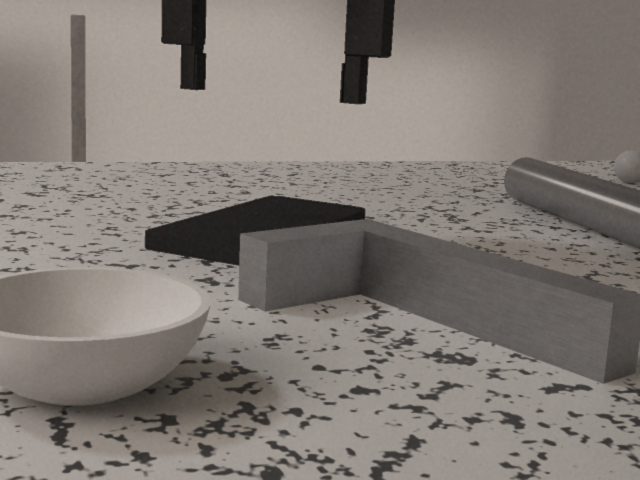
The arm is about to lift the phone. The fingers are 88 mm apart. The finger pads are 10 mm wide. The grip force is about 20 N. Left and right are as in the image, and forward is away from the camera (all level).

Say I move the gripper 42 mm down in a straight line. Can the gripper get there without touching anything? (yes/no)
yes
